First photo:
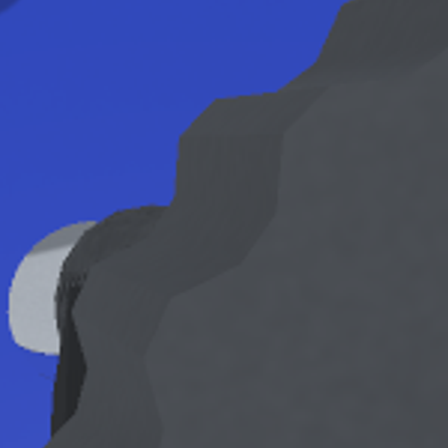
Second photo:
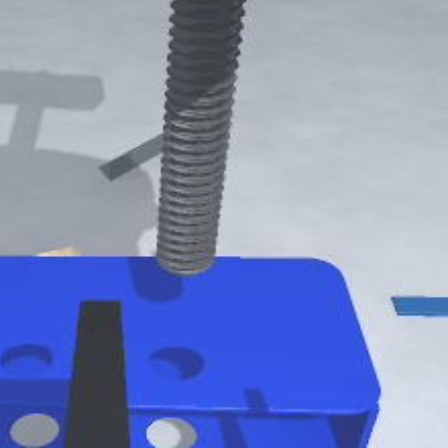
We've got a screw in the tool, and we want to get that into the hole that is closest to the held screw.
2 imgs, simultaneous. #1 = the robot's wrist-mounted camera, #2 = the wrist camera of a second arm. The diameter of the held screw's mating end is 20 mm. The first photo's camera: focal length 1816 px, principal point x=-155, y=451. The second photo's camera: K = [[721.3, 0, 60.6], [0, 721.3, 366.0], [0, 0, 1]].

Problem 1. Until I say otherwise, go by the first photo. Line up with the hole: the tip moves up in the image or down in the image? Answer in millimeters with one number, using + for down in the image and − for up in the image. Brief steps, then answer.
Tip at x=152, y=304, hole at x=92, y=306
Gap along the axis ≈ 42.5 mm
Pushed straight in, it lands at x=93, y=274
Its miss has a component of 31.9 px up in the image
Scale that way ≈ 8.27 px/mm
Offset = 31.9 / 8.27 = 3.9 mm
Answer: 3.9
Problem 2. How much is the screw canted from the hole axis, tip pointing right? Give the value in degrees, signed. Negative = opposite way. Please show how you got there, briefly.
Tip at x=152, y=304
50 mm back along its center line: x=282, y=365
If it were straight, that would be at x=270, y=365
The difference has a component of 12.7 px right
At about 14.16 px/mm, that's 12.7 / 14.16 = 0.9 mm
Its back end leans asin(0.9 / 50) = 1° that way, so its tip points left
Answer: -1
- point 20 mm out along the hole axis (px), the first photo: x=117, y=322
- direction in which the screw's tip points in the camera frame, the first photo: [-0.02, -0.17, 0.99]
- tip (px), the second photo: x=184, y=259
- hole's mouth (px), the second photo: x=176, y=361
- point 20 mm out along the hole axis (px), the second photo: x=179, y=319
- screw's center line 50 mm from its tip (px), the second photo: x=197, y=114
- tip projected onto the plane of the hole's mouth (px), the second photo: x=178, y=354
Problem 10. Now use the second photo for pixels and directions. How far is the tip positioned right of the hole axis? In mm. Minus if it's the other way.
0.6
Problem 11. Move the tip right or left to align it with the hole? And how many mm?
left, 0.6 mm
